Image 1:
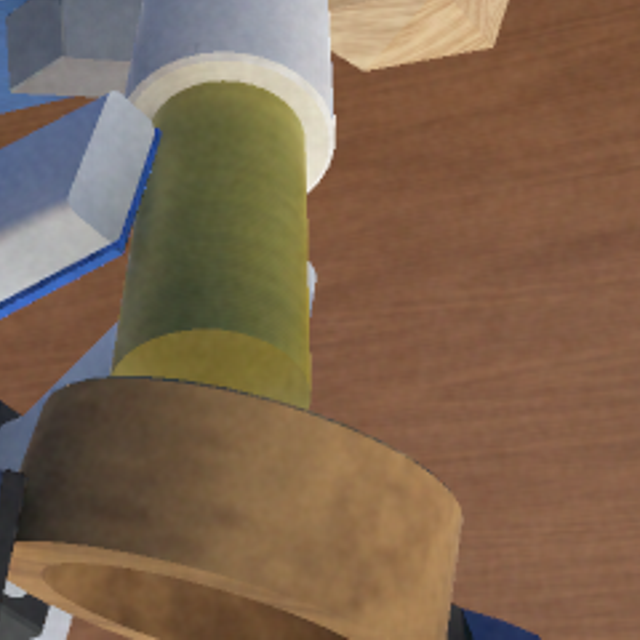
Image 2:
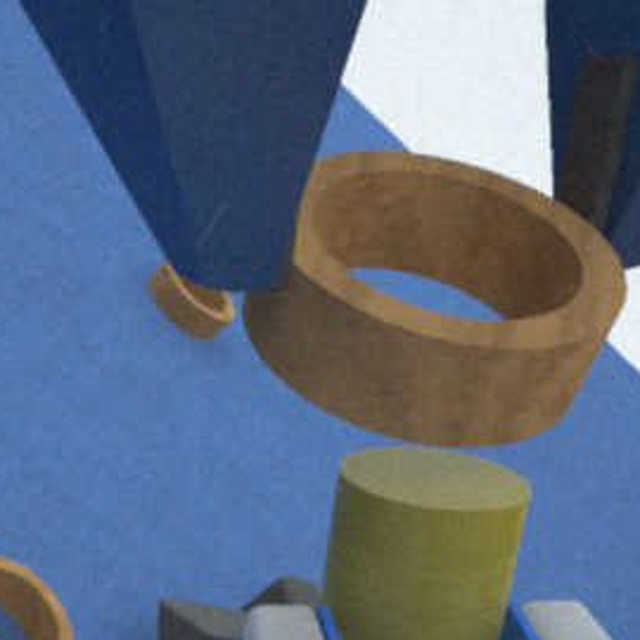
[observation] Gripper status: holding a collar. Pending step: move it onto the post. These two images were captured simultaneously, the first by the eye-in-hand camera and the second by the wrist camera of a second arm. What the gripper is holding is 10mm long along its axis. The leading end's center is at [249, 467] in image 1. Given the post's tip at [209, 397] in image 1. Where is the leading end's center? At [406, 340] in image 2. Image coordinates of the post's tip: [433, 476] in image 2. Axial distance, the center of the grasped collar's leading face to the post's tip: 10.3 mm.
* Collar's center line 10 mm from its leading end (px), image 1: [209, 624]
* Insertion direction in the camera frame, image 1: [0.00, -0.56, 0.83]
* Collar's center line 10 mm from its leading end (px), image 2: [445, 240]
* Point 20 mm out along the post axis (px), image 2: [475, 241]
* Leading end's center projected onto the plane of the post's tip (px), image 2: [388, 450]
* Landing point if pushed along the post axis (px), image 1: [252, 348]

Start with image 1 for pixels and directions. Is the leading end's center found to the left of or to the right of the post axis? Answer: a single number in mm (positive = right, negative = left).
3.2

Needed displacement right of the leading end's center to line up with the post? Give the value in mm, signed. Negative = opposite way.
-3.2

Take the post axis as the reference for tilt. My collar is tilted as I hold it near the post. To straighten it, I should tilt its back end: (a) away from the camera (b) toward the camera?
b

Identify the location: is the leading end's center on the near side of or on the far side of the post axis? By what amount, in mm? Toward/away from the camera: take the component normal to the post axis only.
Near side, 6.0 mm

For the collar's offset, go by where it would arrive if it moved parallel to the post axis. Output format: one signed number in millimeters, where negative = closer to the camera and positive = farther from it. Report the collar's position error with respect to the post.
-6.0

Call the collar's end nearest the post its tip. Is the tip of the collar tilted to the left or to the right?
The tip is tilted to the right.
